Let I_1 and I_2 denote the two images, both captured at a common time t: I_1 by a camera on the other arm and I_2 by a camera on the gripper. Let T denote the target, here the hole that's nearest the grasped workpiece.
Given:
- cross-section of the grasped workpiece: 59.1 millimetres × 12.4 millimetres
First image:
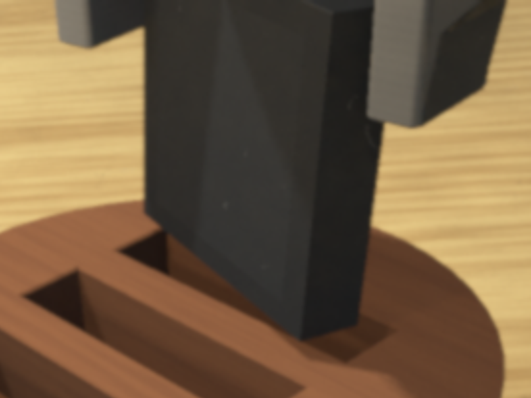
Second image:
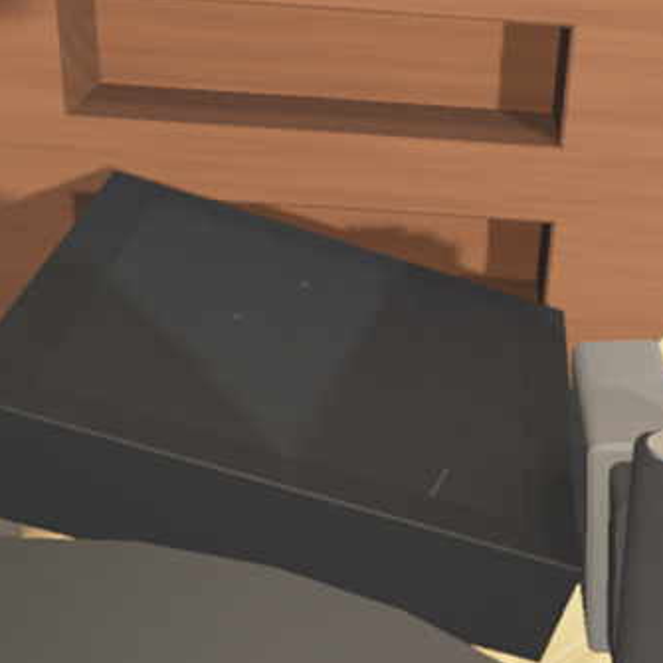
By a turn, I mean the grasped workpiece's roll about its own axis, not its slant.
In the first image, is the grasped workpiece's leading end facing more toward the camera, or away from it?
away

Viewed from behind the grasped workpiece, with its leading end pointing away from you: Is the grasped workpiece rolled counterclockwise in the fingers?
no

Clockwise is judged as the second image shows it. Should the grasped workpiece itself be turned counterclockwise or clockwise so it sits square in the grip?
counterclockwise
